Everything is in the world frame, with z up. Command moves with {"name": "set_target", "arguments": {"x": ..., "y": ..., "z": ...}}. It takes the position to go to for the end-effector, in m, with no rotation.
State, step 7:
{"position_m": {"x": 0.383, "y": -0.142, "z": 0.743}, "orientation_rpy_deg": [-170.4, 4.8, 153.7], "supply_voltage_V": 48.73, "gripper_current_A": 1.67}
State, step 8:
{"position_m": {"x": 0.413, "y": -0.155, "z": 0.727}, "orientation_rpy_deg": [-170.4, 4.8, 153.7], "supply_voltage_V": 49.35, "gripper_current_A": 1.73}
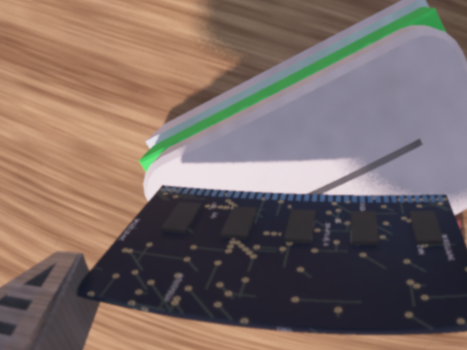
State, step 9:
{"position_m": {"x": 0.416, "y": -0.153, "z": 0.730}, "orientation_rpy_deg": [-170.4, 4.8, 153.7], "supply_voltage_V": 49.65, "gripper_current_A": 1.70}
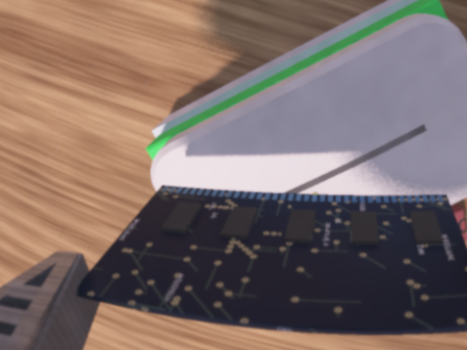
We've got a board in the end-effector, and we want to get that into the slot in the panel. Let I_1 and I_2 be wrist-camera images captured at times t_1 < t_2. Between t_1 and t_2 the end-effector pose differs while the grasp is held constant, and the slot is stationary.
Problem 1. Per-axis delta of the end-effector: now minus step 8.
{"x": 0.003, "y": 0.002, "z": 0.003}
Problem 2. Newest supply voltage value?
49.65 V
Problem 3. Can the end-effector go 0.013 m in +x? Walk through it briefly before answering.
Now at {"x": 0.416, "y": -0.153, "z": 0.730}
Move by {"x": 0.013, "y": 0.000, "z": 0.000}
x: 0.416 + 0.013 = 0.429
y: -0.153 + 0.000 = -0.153
z: 0.730 + 0.000 = 0.730
Answer: {"name": "set_target", "arguments": {"x": 0.429, "y": -0.153, "z": 0.730}}
